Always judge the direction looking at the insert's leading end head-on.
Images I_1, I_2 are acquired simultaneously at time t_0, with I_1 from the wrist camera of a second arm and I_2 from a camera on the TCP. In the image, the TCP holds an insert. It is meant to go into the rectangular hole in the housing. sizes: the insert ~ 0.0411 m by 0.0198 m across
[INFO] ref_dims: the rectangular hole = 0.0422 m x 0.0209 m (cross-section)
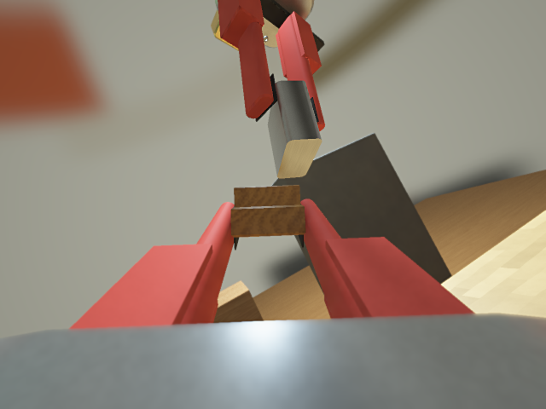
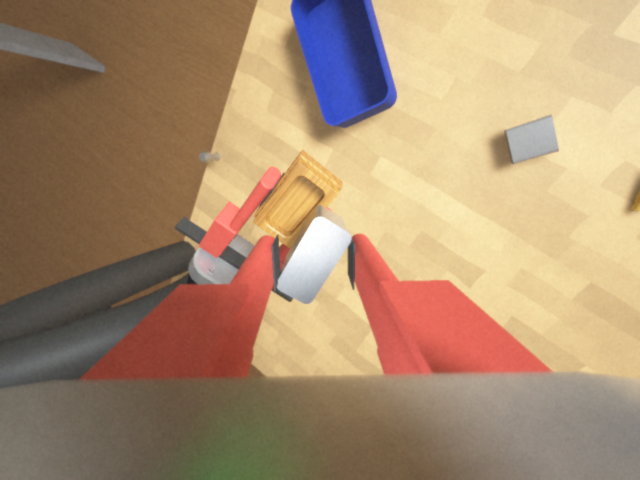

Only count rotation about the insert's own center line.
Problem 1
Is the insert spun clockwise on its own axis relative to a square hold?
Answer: No
